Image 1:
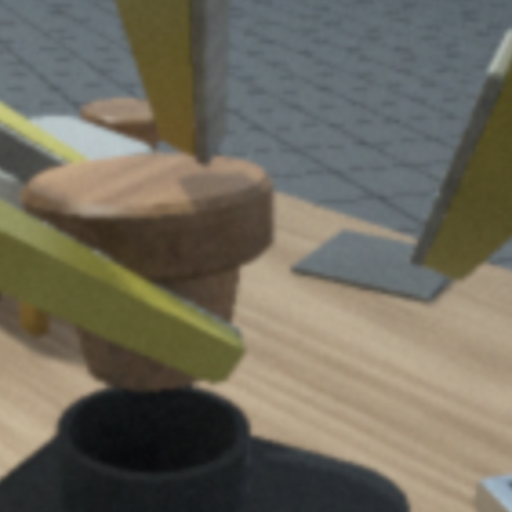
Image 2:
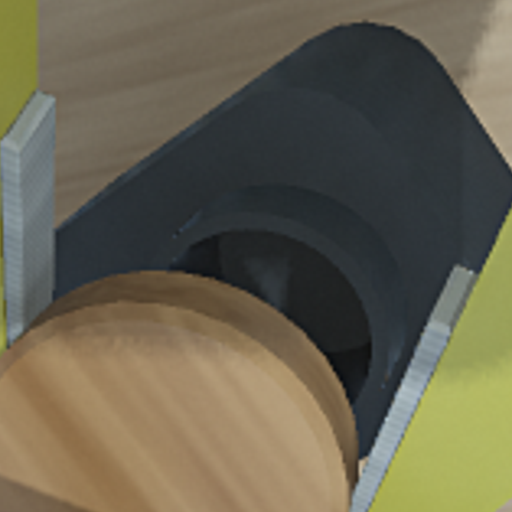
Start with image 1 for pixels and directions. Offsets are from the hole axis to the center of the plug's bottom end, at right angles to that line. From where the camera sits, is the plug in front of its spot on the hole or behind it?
in front

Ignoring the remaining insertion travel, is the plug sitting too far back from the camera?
No.

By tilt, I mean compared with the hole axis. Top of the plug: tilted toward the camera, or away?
Away

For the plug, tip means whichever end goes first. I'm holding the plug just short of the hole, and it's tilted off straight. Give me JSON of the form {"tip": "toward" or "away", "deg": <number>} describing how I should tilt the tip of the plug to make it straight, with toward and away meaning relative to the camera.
{"tip": "away", "deg": 5}

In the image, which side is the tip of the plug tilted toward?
Right

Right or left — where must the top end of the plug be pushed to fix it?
It must be pushed to the right.

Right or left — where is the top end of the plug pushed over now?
It is pushed over to the left.
